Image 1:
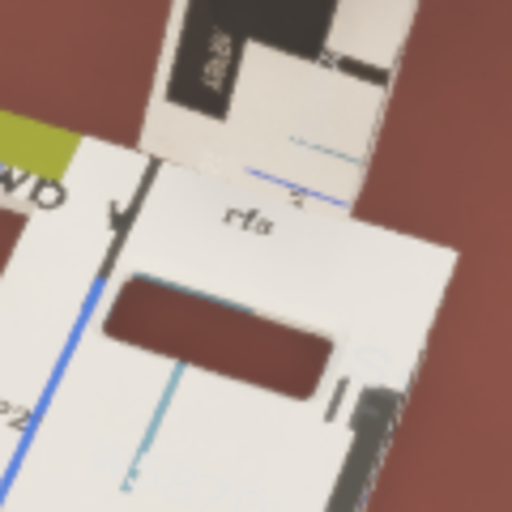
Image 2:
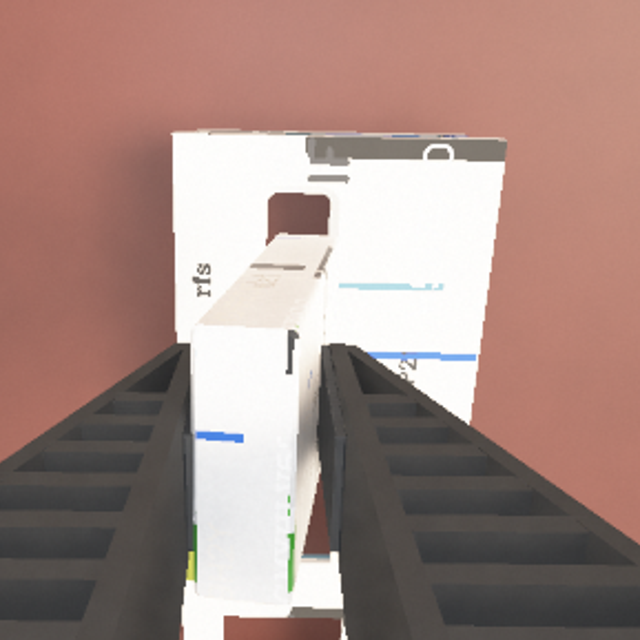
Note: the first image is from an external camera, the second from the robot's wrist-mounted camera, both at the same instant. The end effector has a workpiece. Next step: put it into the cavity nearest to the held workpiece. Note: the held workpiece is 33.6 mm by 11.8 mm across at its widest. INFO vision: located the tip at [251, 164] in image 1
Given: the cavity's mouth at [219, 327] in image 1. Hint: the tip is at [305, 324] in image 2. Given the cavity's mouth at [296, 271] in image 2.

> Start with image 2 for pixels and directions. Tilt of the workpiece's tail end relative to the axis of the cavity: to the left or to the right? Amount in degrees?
Left, 8°

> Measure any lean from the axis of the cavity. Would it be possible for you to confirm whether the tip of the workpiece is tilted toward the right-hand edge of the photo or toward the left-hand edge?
It is tilted toward the right-hand edge.

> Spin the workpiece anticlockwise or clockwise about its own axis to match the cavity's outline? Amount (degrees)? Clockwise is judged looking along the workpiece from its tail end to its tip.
Clockwise, 1°

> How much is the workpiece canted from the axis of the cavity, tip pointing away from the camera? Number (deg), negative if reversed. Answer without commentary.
6

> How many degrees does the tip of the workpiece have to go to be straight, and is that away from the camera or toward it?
6°, toward the camera

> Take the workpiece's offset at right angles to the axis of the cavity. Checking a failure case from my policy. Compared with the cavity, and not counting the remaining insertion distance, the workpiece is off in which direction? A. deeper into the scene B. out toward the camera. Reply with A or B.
B

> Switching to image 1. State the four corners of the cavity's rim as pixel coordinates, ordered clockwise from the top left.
[128, 259], [341, 327], [312, 397], [97, 327]

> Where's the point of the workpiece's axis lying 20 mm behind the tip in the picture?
[276, 71]

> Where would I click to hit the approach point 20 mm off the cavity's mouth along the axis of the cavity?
[225, 254]

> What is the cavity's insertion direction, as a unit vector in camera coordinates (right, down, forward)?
[0.03, 0.64, 0.77]

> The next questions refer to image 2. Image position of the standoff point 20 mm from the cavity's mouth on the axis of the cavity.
[299, 297]

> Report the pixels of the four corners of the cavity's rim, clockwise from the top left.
[267, 194], [332, 195], [324, 343], [263, 342]

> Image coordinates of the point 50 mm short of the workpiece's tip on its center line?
[264, 423]

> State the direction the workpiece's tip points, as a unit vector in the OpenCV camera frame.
[0.17, -0.30, 0.94]

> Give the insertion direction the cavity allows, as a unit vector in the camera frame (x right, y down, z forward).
[0.01, -0.39, 0.92]

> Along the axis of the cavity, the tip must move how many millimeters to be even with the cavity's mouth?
44.4 mm

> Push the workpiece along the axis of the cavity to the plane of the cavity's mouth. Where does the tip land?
[297, 260]

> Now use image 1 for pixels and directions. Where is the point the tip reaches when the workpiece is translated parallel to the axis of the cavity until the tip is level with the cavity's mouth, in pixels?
[235, 333]

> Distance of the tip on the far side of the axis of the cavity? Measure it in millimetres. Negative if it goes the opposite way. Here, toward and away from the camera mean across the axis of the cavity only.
-0.8

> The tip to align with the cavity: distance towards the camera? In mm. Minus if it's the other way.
-0.8

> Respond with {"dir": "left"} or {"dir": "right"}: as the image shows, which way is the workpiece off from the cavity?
{"dir": "right"}
